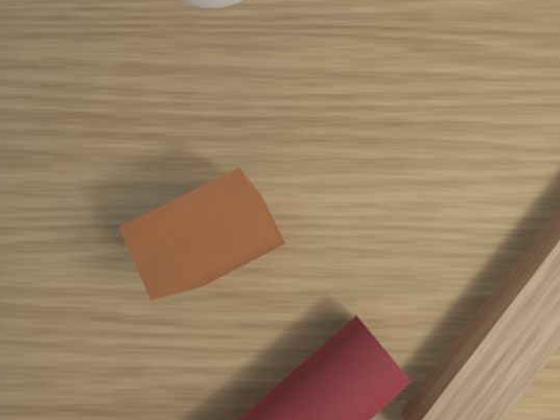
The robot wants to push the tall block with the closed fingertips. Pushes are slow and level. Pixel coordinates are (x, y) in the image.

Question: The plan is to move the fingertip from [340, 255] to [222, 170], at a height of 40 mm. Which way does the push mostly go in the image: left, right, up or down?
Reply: left

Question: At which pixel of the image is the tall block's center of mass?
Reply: [217, 236]

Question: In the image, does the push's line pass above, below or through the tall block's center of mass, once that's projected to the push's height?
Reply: Above it

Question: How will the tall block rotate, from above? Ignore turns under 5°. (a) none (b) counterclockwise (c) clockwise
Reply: b
